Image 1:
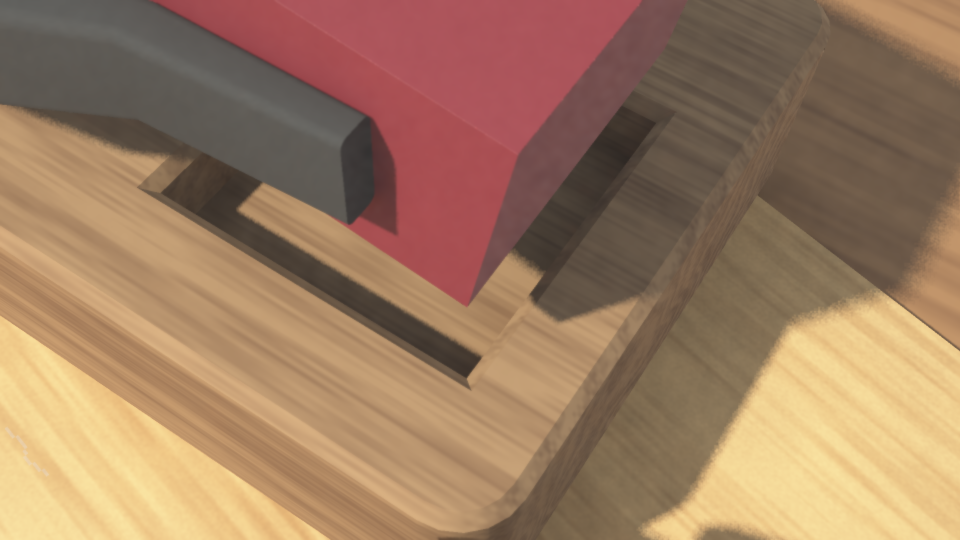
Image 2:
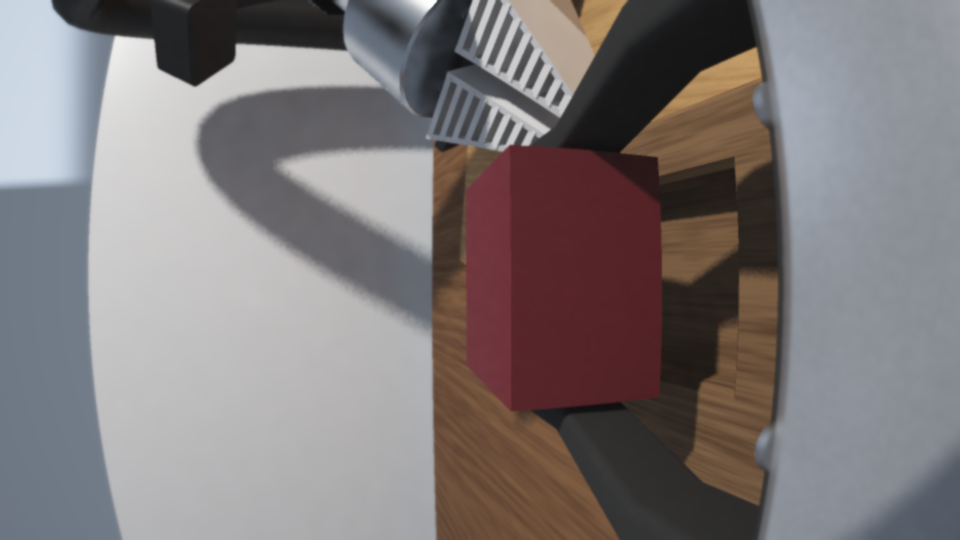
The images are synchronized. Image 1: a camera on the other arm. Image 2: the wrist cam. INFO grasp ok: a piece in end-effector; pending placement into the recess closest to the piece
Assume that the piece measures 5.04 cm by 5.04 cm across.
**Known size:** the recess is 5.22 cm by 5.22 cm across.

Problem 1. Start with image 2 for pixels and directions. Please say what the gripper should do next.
Tilt the piece's tail end 7.9 deg toward the camera, pivoting on its leading end. Then slide it straight in.
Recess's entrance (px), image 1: (416, 148)
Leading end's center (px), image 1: (413, 66)
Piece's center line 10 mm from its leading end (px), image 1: (421, 15)
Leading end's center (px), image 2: (609, 277)
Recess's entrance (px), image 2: (662, 278)
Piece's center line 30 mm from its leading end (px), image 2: (493, 278)
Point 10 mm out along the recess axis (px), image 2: (633, 278)
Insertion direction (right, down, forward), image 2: [0.95, 0.00, 0.32]
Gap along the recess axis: 17.7 mm
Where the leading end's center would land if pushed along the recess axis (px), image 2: (662, 277)
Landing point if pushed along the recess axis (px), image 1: (414, 149)
